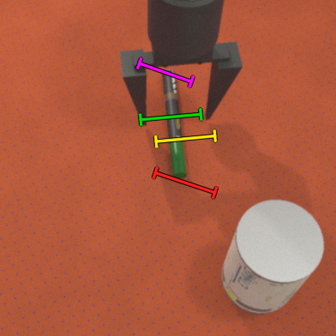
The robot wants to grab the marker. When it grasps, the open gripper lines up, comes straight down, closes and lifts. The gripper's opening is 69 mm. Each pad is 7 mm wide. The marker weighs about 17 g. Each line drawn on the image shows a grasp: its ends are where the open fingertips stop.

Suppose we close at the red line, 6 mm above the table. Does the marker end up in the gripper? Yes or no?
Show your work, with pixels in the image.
Open fingertips: [155, 172] and [214, 192]
Way in: clear.
The fingers overlap it by 10 mm from their tips.
They only catch its edge, so the first finger pushes it aside.
Answer: No
